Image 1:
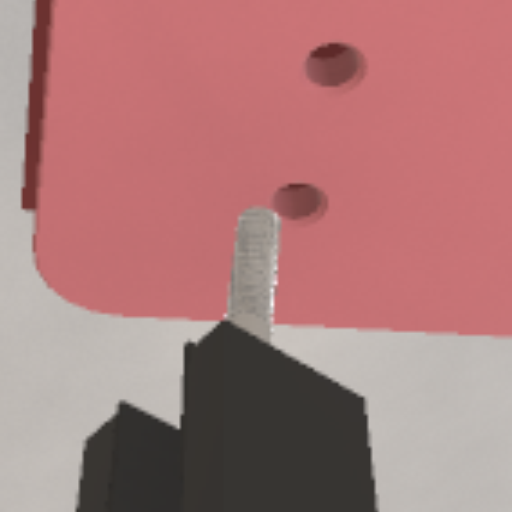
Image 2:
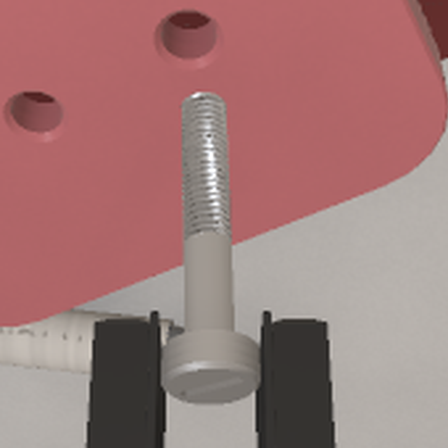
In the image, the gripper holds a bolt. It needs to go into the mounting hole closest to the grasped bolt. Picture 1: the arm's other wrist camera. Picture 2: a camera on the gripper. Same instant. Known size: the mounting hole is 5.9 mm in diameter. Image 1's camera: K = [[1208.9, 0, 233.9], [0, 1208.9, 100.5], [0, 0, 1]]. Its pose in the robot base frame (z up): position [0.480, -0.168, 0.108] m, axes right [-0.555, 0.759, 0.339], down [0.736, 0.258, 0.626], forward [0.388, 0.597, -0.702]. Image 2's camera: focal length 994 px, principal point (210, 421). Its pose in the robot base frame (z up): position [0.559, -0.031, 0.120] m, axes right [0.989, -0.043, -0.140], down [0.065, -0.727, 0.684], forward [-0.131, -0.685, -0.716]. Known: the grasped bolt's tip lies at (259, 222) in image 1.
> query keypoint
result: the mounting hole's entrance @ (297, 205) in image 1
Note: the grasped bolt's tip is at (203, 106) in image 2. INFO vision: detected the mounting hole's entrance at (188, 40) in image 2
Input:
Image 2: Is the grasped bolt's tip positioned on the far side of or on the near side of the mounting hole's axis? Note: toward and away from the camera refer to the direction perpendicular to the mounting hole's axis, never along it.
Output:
far side

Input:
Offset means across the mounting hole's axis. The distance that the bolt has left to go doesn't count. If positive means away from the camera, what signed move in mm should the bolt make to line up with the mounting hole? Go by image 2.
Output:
-4.9 mm

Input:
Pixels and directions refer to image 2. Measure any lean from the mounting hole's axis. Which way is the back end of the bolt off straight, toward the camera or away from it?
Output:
Away from the camera, by 10.1°.

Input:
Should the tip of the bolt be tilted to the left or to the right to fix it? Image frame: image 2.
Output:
The tip should be tilted to the right.

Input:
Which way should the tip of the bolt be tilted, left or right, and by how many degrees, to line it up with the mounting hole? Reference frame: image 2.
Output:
Right, 1.6 degrees

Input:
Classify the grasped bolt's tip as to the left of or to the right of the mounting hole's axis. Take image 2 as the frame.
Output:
right

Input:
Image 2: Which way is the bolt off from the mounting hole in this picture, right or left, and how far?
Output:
Right, 1.7 mm
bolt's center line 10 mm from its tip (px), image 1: (253, 281)
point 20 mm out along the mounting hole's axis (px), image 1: (317, 338)
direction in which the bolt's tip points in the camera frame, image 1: [0.09, -0.55, 0.83]
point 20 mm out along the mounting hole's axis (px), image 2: (186, 176)
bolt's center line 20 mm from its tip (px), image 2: (208, 268)
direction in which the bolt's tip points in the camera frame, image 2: [-0.02, -0.93, 0.38]
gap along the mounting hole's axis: 4.4 mm
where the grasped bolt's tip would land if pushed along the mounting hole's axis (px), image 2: (203, 79)
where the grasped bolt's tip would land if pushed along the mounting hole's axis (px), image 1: (256, 195)

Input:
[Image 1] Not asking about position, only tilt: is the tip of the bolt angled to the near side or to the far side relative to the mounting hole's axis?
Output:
far side

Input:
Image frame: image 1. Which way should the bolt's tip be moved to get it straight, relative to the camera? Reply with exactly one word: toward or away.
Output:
toward
